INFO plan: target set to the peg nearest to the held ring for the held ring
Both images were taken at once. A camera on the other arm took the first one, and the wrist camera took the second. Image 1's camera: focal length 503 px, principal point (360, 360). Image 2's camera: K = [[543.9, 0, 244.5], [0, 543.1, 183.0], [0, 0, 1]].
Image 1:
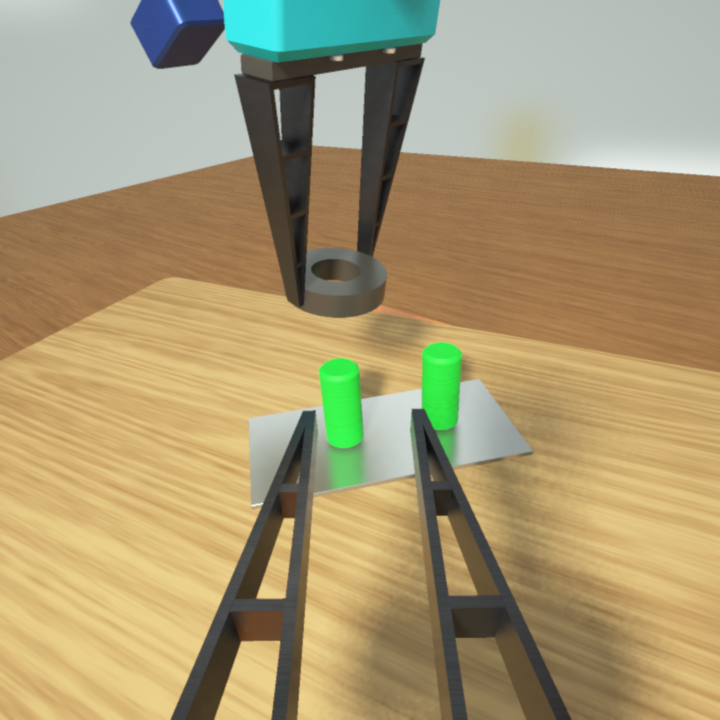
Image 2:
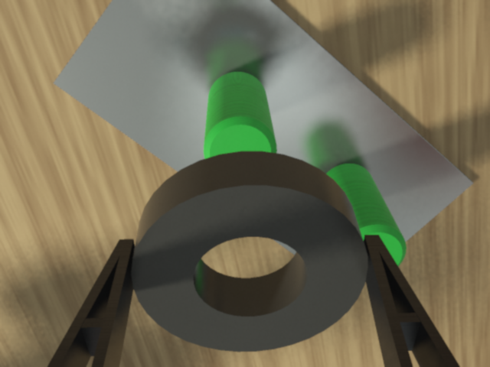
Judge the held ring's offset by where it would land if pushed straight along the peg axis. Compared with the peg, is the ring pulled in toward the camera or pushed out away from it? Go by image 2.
Pushed out

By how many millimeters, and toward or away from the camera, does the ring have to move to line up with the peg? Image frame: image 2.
1.7 mm toward the camera.

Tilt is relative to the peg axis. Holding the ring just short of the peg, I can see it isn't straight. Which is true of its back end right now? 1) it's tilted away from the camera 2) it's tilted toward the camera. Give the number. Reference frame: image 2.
1

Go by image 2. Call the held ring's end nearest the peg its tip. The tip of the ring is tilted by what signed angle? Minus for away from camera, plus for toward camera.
+9°

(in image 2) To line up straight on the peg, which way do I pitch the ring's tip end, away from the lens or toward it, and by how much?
Away from the lens, 9°

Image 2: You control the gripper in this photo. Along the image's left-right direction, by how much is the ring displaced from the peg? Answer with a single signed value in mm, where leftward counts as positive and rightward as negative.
-0.6 mm

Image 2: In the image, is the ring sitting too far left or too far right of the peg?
Right

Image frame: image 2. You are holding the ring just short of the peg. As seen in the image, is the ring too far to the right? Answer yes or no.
Yes
